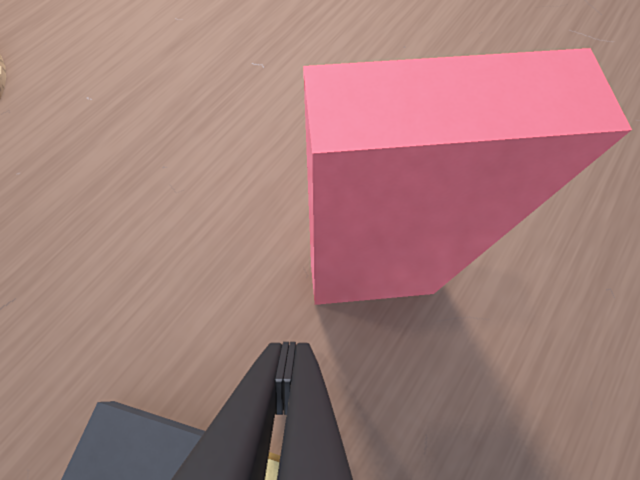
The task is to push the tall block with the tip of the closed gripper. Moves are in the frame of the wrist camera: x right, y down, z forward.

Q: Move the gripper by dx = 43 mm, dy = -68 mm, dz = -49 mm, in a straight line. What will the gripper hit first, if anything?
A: The tall block

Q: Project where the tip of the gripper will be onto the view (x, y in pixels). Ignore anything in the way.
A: [446, 142]
